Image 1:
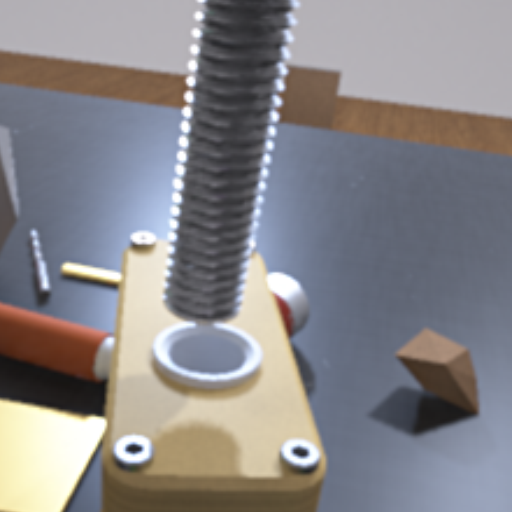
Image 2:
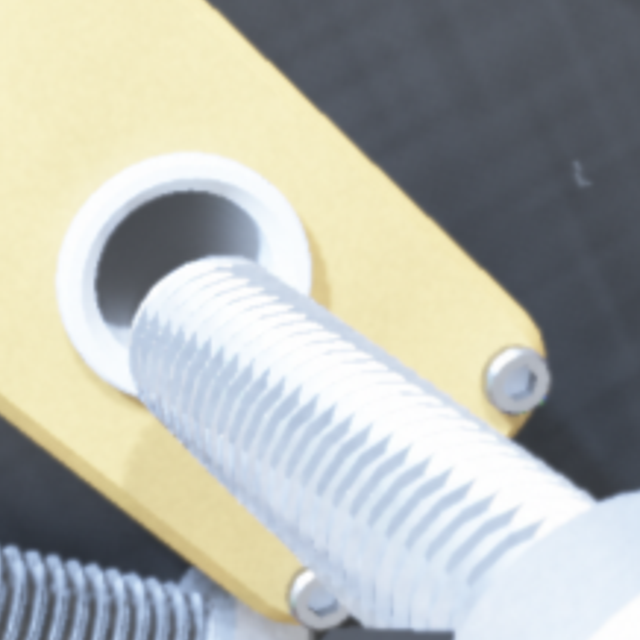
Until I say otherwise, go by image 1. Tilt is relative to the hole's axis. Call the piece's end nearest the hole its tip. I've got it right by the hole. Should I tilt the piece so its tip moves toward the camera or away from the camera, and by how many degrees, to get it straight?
Tip toward the camera, 2.9°

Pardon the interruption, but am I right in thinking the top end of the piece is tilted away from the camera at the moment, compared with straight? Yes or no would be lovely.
No

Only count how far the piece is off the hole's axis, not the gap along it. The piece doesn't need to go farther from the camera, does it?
Yes, it does.

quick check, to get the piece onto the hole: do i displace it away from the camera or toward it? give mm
away from the camera, 1.1 mm

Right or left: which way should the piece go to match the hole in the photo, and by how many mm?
Right, 2.1 mm

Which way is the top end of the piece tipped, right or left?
It's tipped right.

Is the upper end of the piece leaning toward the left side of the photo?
No
